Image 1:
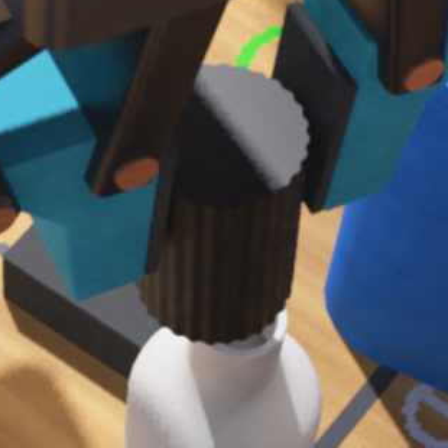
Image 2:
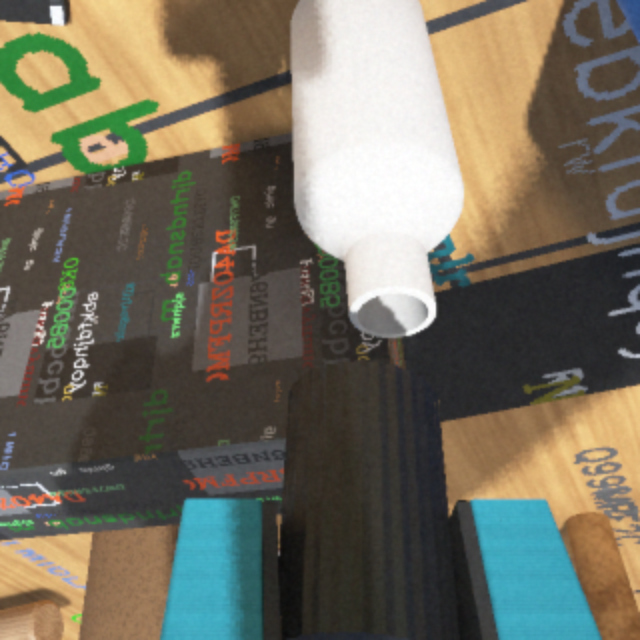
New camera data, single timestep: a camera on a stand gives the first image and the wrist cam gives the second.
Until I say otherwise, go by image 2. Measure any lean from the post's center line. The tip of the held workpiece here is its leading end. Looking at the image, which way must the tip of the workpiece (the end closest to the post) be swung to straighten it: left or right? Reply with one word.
left

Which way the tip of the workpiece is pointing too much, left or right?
It points too much to the right.

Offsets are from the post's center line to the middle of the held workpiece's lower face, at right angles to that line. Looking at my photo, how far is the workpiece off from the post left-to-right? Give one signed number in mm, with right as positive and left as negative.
-5.2 mm

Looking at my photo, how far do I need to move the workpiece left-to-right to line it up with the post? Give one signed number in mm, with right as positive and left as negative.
+5.2 mm

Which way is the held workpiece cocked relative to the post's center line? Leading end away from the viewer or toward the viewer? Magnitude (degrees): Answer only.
1 degree away

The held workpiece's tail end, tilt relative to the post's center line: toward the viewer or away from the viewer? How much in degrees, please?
1 degree toward
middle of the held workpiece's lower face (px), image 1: (213, 275)
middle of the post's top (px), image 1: (240, 315)
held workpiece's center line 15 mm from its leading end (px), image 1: (216, 207)
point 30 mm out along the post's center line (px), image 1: (265, 181)
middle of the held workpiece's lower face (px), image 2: (362, 401)
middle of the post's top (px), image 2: (392, 314)
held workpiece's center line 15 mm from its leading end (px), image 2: (364, 518)
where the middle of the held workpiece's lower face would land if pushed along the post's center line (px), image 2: (355, 314)
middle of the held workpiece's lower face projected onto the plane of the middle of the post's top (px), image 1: (204, 331)

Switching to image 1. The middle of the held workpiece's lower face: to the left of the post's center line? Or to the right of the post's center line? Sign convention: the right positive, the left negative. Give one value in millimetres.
-4.1

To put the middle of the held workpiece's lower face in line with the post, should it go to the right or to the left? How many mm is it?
4.1 mm right
